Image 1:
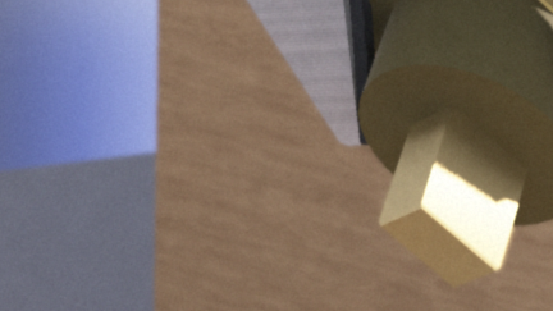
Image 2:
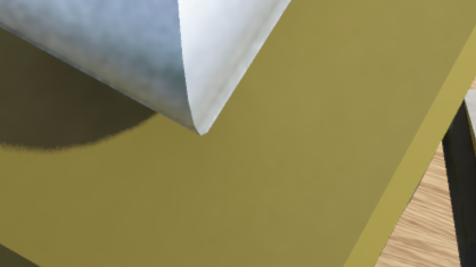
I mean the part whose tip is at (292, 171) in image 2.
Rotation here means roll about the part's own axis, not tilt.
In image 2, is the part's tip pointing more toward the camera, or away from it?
away
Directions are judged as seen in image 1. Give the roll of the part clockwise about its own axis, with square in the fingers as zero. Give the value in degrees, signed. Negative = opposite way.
-28.4
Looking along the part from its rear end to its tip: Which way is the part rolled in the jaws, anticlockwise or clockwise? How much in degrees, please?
clockwise, 28.4°
